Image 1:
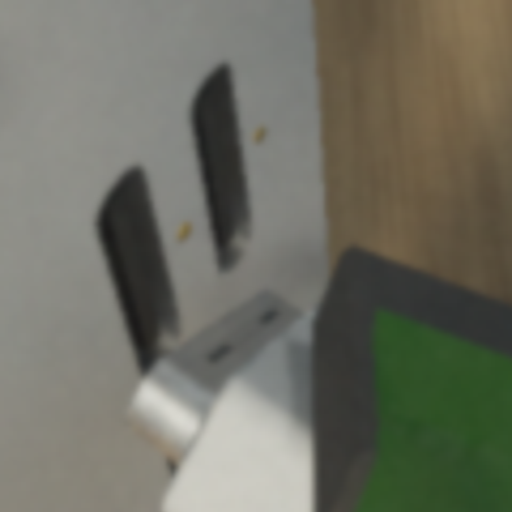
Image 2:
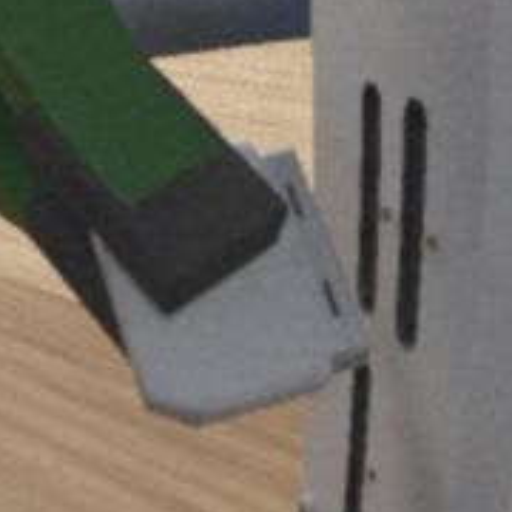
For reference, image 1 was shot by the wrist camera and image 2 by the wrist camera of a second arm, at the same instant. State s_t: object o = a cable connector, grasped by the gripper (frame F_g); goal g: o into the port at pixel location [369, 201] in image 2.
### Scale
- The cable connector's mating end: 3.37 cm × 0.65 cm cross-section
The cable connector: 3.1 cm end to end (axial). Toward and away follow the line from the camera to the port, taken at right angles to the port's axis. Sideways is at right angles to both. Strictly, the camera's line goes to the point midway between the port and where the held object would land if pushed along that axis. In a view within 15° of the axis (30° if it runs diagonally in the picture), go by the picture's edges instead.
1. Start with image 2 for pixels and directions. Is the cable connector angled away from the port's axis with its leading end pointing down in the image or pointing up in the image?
Up
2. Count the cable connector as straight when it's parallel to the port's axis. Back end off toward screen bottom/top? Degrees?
Toward screen bottom, 9°
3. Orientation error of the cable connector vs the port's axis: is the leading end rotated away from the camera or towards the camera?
Towards
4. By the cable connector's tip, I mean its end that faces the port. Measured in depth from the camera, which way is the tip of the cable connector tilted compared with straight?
Toward the camera
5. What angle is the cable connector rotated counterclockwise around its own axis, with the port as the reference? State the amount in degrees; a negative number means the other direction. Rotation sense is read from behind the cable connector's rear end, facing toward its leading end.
39
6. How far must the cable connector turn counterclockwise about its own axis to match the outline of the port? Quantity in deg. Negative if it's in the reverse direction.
-39
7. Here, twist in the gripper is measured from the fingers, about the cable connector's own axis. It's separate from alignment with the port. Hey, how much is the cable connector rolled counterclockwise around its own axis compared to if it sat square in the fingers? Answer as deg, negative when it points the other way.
-8
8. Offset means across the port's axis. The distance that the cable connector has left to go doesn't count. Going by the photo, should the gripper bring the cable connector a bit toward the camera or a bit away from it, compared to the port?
A bit toward the camera, 1.9 mm.
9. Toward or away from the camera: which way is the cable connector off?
Away from the camera
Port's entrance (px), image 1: (143, 281)
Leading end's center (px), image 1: (205, 346)
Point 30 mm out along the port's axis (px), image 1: (418, 451)
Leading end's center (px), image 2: (327, 251)
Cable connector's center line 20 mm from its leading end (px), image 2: (192, 288)
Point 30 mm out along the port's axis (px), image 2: (162, 221)
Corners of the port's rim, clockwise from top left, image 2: (361, 79), (382, 86), (374, 322), (356, 305)
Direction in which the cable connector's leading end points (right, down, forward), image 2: [0.96, -0.26, 0.07]
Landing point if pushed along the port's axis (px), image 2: (368, 247)
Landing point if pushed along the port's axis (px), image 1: (154, 313)
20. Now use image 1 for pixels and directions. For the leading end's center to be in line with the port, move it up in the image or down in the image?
Up
